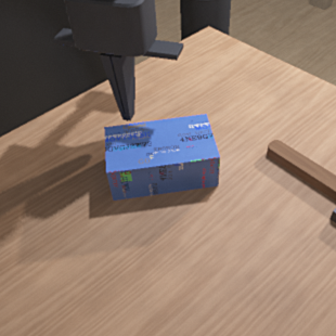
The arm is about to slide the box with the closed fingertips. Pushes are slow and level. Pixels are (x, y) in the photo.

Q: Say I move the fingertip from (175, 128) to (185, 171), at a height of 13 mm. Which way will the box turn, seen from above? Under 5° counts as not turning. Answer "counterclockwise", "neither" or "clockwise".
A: clockwise
